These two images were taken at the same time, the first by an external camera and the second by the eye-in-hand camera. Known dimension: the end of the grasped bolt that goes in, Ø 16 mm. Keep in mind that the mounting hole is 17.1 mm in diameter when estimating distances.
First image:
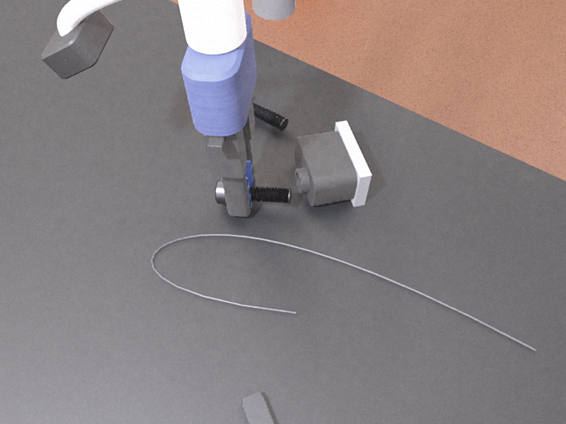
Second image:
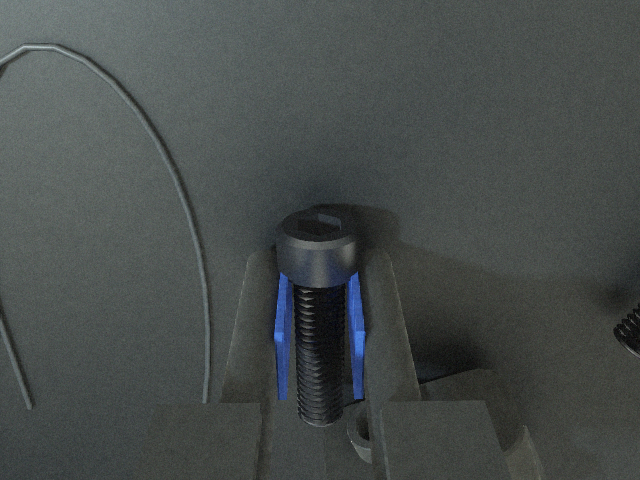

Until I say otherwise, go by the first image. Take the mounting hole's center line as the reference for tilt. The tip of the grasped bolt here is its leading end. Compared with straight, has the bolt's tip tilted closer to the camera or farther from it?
Closer to the camera.
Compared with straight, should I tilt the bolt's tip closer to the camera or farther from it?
Farther from the camera.
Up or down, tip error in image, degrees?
Down 14°
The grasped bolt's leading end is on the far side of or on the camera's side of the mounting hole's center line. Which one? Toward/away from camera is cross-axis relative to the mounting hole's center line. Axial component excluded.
camera's side
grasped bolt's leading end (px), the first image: (290, 196)
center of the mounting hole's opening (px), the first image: (298, 181)
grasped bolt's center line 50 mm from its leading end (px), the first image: (239, 192)
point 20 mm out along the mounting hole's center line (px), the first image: (278, 184)
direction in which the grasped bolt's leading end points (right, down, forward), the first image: [0.99, 0.07, -0.11]
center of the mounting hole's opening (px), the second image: (378, 420)
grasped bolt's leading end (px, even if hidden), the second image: (320, 411)
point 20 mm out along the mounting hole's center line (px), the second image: (359, 381)
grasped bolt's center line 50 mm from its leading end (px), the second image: (319, 287)
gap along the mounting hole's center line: 0.0122 m
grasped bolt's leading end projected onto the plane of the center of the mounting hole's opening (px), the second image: (333, 433)
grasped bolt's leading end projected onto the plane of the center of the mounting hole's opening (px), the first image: (302, 193)
